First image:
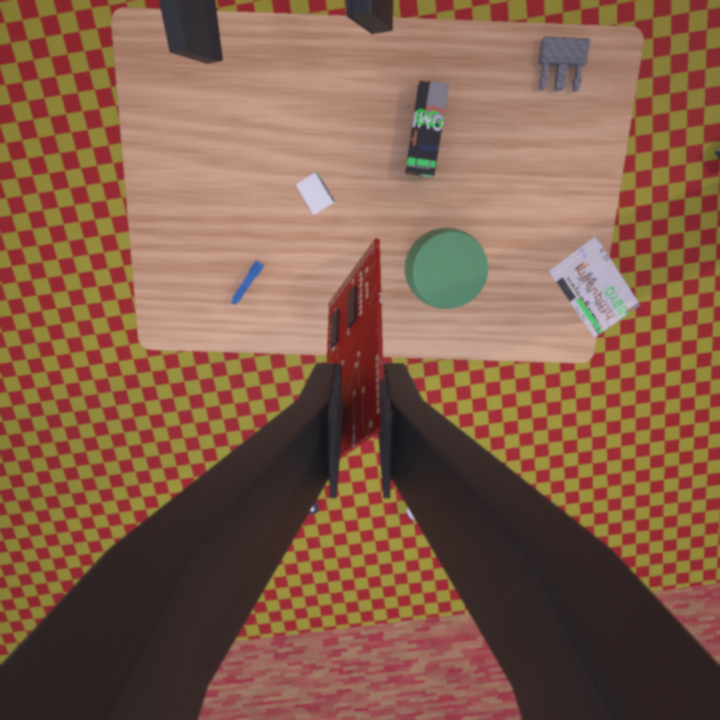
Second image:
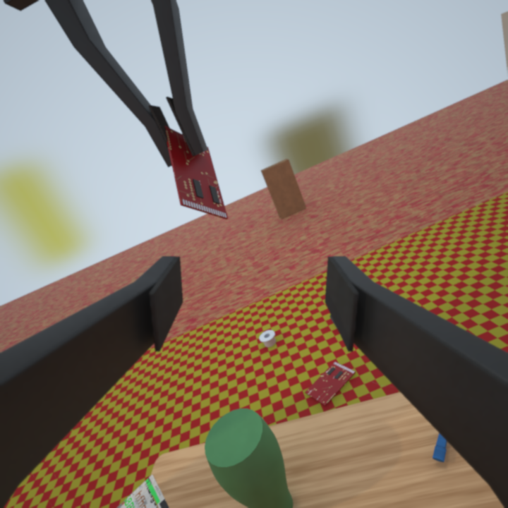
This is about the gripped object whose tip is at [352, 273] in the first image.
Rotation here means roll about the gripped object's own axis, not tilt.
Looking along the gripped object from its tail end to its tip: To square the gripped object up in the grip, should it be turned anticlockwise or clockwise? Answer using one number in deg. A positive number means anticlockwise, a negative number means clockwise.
26
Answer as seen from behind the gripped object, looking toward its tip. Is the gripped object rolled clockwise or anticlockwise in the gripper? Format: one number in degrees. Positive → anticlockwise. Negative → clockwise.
-26
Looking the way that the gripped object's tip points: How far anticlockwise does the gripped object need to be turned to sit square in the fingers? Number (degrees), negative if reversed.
26
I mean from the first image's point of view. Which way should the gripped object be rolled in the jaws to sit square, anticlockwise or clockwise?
Anticlockwise
